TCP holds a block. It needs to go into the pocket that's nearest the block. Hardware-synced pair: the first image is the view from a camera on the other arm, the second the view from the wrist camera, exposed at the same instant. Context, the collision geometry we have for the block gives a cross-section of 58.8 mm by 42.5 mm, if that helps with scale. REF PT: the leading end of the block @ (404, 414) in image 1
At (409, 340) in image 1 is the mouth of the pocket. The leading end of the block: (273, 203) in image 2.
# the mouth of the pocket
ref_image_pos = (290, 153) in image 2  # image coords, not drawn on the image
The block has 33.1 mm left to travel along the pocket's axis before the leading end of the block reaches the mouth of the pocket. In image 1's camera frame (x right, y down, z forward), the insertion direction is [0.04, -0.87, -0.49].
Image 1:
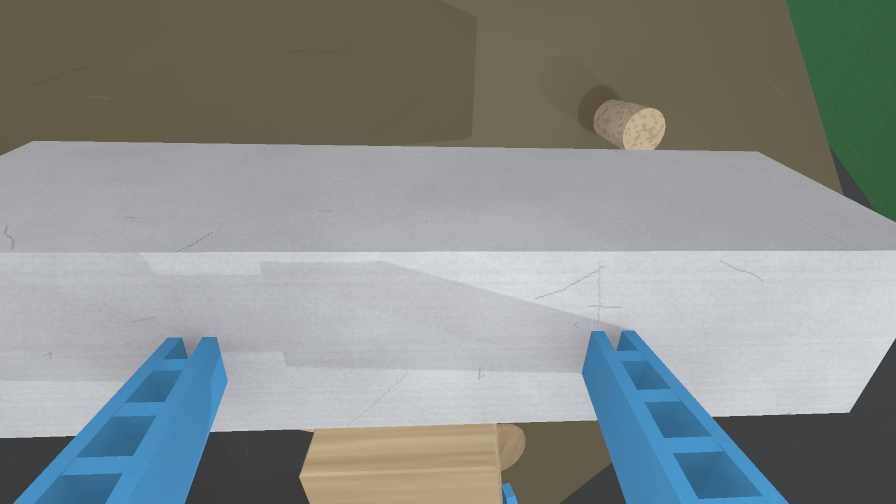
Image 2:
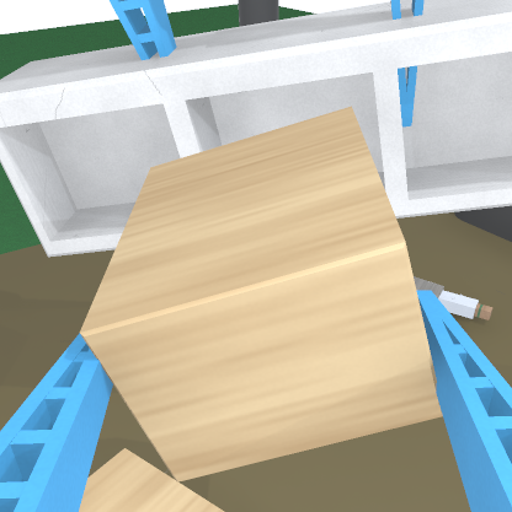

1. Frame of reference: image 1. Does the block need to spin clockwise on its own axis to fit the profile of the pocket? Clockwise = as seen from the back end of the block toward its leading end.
Yes
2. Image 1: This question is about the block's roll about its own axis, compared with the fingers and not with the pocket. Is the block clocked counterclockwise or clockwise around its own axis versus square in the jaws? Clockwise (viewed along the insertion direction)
Counterclockwise
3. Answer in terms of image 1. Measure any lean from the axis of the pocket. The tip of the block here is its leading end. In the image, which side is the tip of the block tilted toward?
Left
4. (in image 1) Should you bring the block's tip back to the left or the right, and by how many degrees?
The right, 8.4°
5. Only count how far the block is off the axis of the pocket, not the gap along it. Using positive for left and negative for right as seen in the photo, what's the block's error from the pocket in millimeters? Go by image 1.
+2 mm
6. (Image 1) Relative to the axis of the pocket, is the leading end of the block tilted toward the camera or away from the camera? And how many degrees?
Away, 1.0°
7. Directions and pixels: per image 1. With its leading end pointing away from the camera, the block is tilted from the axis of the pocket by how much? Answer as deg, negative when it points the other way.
1.0
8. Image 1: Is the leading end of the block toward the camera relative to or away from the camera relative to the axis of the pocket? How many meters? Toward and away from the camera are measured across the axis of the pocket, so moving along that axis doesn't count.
Away, 0.002 m
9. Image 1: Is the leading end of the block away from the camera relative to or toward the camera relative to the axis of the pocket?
Away
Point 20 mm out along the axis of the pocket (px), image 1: (409, 390)
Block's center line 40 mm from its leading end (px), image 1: (420, 491)
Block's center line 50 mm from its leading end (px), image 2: (274, 294)
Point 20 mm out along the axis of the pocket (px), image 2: (283, 178)
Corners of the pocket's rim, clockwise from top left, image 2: (184, 100), (372, 72), (387, 202), (220, 221)
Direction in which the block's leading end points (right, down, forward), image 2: [-0.07, -0.57, 0.82]
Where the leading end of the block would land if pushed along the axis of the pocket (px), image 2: (286, 159)
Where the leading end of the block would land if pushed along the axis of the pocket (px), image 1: (403, 336)
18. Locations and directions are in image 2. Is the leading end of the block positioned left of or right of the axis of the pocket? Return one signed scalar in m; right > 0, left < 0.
-0.001
